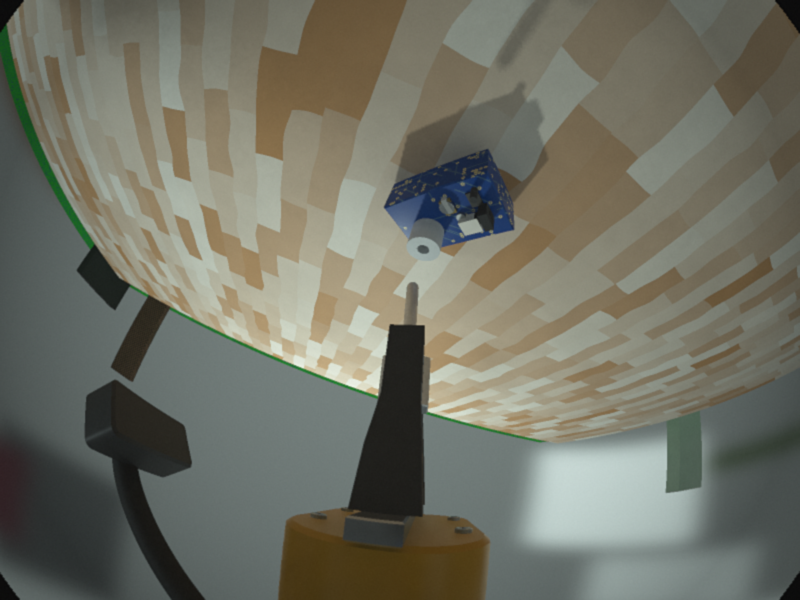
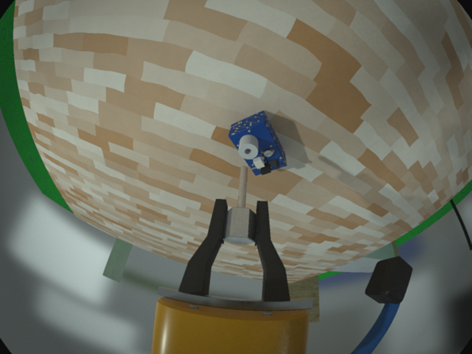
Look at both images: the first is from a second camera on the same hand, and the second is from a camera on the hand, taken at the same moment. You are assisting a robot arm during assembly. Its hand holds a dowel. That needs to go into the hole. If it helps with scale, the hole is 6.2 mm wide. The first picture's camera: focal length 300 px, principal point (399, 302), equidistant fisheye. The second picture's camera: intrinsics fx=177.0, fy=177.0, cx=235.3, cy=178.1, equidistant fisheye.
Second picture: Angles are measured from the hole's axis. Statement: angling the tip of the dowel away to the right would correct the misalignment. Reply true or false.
true

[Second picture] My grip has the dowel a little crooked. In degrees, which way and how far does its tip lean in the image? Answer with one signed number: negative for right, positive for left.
2°

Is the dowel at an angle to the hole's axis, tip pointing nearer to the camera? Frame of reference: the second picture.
yes

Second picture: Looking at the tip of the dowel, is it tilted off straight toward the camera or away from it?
Toward

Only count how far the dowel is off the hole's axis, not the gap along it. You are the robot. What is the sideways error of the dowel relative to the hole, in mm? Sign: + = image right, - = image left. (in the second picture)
-1.8 mm

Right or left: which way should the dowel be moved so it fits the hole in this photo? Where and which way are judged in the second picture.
right
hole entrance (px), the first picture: (423, 249)
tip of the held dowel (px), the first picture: (413, 283)
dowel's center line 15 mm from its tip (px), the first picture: (411, 310)
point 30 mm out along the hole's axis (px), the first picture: (410, 298)
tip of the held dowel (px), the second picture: (244, 166)
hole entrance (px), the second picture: (248, 151)
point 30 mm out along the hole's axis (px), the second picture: (245, 176)
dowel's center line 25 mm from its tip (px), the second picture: (242, 194)
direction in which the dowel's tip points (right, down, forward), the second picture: [0.08, -0.82, 0.57]
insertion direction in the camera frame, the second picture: [0.11, -0.72, 0.69]
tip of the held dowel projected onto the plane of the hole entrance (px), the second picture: (246, 150)
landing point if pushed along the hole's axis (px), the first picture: (421, 251)
